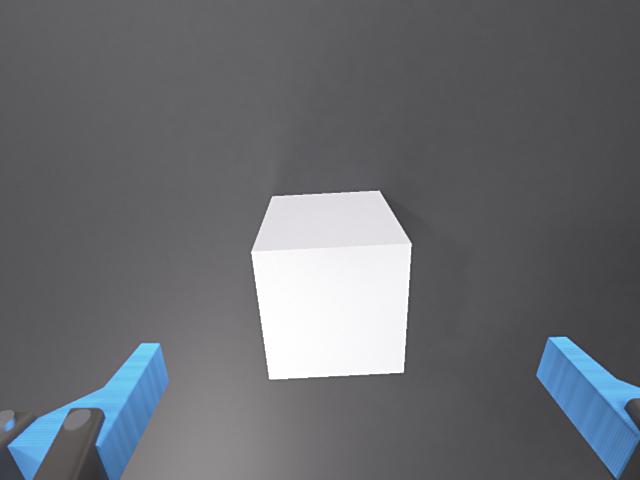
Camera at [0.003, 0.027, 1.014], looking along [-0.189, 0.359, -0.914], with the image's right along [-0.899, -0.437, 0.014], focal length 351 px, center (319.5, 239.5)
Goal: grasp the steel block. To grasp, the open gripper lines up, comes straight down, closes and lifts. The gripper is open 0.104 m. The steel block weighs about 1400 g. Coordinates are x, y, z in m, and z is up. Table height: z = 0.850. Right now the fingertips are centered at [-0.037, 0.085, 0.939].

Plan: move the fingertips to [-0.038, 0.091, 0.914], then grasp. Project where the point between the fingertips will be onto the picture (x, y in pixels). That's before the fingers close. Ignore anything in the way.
[341, 322]

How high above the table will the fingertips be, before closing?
0.064 m

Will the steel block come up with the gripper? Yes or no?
No
